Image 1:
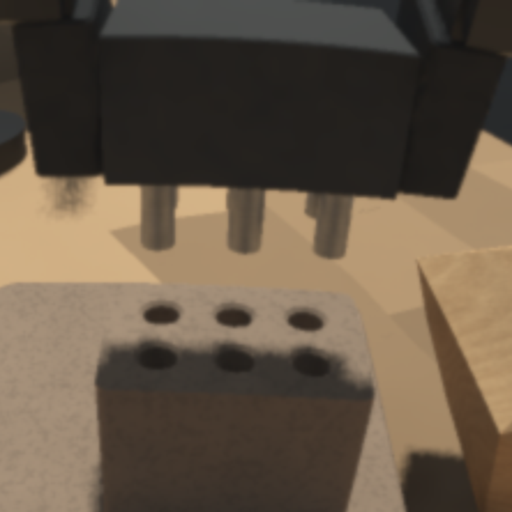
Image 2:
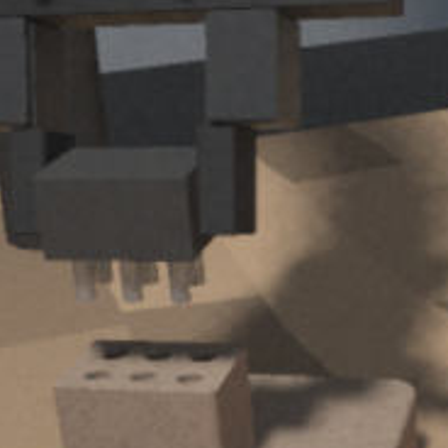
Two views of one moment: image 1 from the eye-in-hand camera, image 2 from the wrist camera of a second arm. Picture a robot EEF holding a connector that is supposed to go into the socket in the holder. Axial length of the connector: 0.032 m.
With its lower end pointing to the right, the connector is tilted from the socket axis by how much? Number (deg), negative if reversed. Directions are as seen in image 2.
0
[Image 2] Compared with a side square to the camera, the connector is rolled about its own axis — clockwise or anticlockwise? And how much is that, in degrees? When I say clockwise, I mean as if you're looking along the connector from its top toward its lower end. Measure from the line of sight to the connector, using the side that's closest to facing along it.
22° clockwise
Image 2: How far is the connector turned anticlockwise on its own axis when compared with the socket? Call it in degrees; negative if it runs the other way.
0
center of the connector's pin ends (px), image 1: (242, 226)
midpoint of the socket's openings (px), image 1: (234, 335)
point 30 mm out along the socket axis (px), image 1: (247, 164)
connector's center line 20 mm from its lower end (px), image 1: (251, 99)
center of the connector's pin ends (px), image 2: (141, 290)
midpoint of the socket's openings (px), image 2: (151, 364)
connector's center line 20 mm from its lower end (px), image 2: (132, 211)
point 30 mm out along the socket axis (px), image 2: (137, 250)
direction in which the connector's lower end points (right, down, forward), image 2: [0.07, 0.90, 0.43]
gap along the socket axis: 20 mm
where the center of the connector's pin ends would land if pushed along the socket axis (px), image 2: (151, 365)
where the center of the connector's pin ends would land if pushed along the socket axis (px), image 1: (234, 334)
